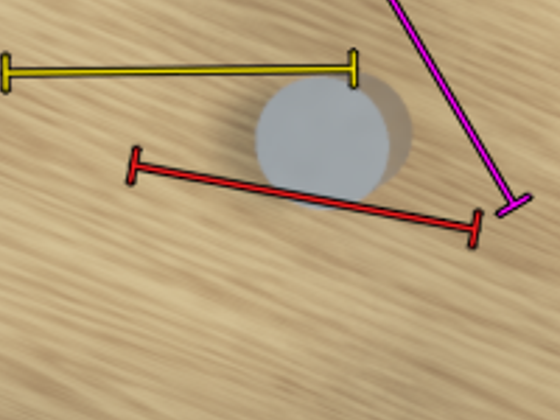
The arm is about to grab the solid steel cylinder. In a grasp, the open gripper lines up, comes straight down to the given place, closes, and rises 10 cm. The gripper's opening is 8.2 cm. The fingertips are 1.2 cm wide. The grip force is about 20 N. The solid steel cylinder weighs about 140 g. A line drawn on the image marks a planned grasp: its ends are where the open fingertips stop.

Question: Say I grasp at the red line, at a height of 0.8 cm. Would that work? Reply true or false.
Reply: false
